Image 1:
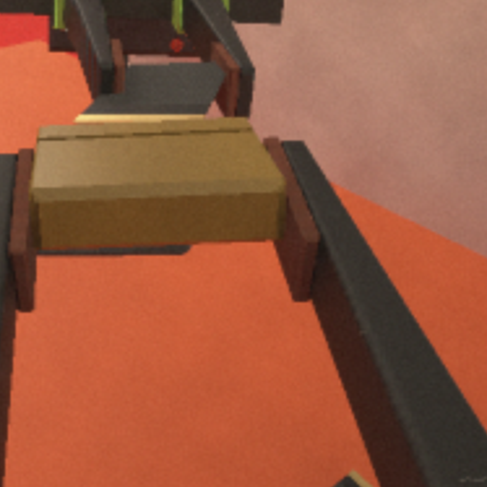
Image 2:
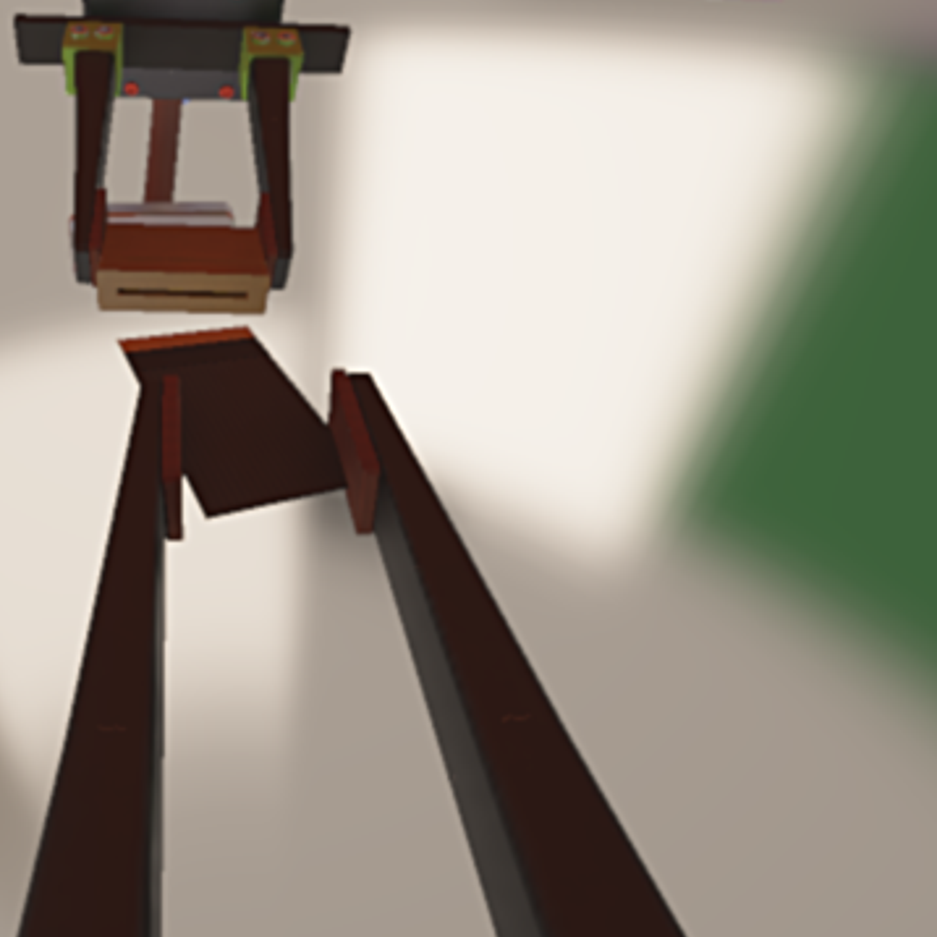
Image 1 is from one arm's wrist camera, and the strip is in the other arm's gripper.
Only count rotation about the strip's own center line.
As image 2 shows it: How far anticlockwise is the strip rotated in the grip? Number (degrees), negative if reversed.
-11
